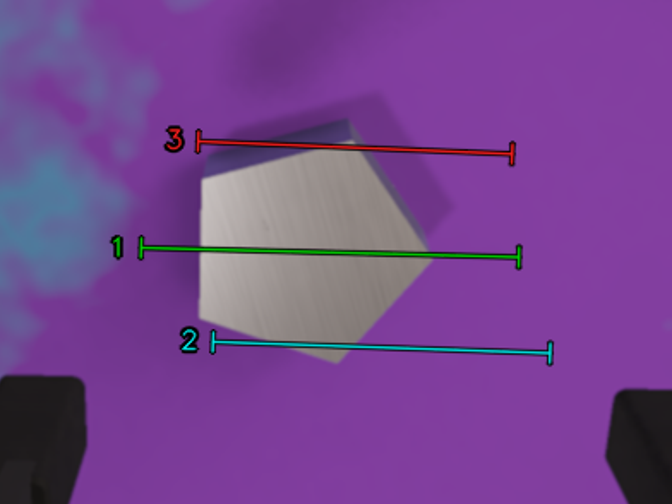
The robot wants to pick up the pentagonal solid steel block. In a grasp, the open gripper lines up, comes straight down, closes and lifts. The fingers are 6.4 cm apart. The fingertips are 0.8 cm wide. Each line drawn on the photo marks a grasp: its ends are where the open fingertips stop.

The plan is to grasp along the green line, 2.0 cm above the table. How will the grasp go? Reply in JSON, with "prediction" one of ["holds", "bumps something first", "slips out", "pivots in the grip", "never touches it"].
{"prediction": "never touches it"}
